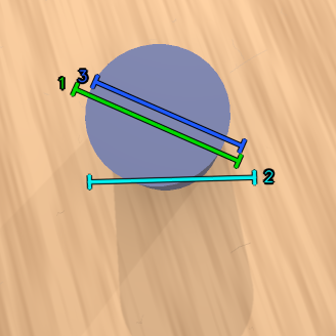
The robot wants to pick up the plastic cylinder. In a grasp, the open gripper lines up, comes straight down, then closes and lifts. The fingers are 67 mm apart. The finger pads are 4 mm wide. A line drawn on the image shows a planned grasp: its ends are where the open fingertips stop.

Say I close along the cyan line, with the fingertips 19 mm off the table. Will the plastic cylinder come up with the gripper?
No.
